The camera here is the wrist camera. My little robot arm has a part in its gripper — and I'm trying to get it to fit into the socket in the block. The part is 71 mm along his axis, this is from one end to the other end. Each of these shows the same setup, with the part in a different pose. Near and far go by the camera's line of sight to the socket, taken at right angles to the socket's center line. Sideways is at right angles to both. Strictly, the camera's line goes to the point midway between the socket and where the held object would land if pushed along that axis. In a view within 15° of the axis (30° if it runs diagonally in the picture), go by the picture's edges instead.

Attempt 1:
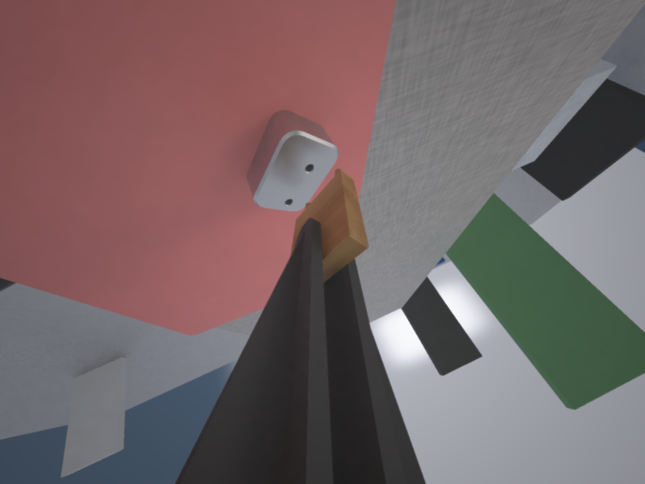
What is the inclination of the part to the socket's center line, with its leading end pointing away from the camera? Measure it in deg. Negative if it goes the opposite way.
24
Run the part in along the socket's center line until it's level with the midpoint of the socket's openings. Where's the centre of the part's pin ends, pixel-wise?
(316, 177)

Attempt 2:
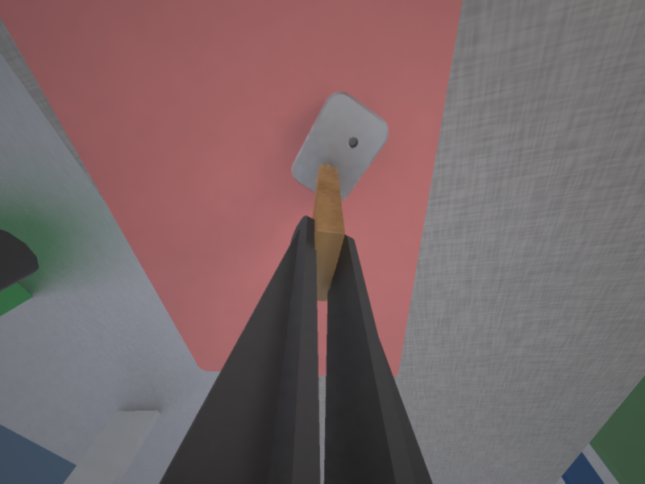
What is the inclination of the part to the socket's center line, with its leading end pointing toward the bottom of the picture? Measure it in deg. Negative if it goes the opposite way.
-12
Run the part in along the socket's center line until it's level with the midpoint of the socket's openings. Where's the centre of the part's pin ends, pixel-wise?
(323, 187)

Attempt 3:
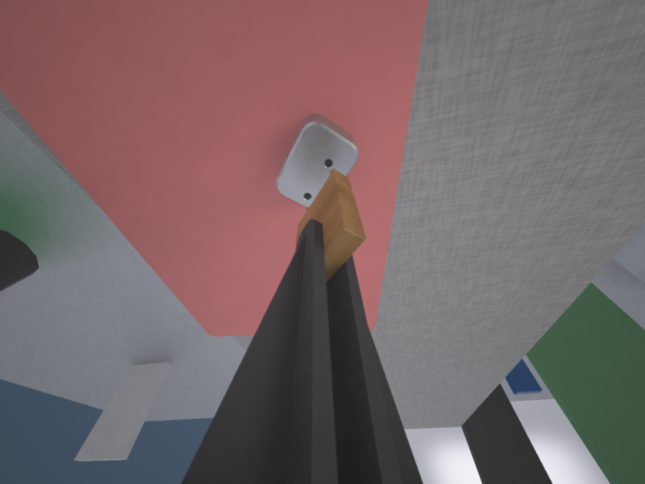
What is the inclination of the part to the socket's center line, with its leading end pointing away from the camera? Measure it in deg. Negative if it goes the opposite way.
2
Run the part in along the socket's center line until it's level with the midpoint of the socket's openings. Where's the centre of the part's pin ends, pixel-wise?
(321, 177)

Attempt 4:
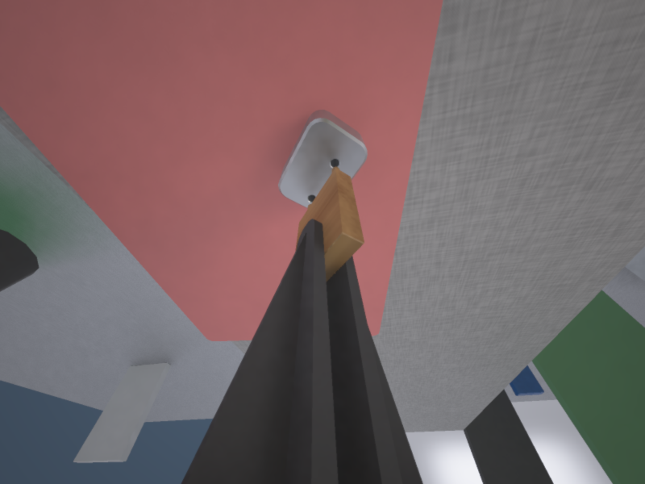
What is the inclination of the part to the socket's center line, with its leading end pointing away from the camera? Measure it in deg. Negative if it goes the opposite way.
0
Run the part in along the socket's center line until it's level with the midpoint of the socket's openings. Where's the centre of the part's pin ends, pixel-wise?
(322, 182)

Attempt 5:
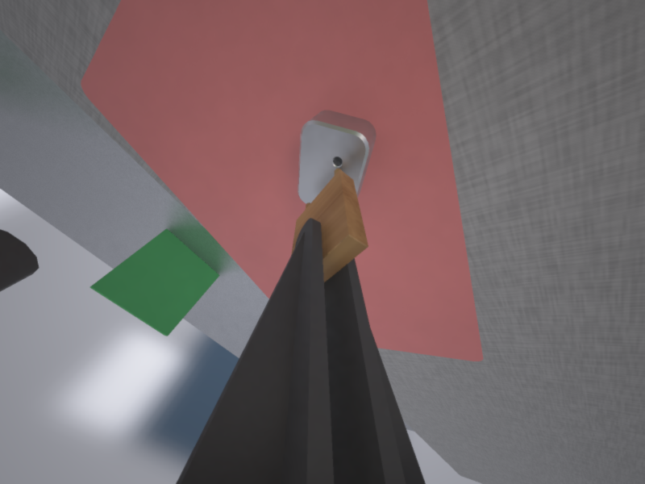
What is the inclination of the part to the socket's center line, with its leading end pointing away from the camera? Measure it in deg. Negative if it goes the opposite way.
12
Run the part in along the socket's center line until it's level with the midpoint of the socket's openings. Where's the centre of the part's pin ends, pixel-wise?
(326, 184)

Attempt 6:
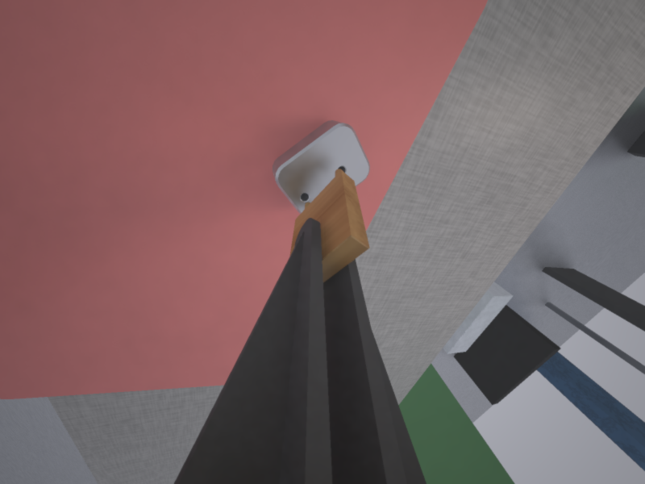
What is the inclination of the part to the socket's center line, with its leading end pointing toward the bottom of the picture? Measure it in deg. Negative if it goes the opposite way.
-9
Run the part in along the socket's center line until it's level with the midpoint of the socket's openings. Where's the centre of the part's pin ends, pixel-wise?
(320, 186)

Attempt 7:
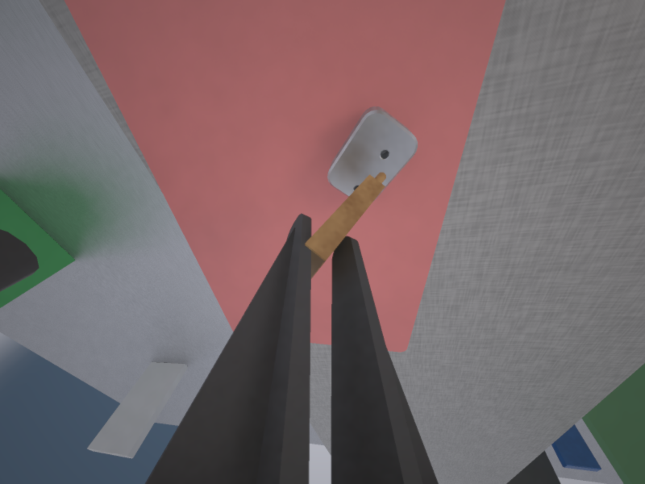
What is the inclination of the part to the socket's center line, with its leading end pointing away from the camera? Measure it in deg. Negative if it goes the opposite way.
-7
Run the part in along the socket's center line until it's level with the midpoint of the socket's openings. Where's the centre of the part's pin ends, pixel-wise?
(368, 176)

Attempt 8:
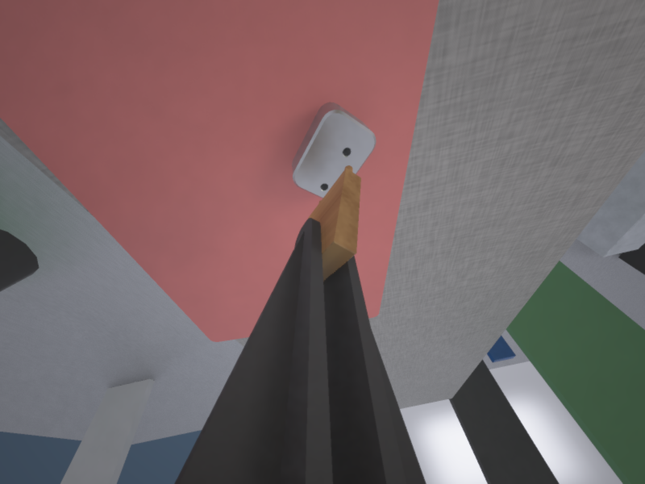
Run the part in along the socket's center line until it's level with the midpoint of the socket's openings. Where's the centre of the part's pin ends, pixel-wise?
(328, 169)
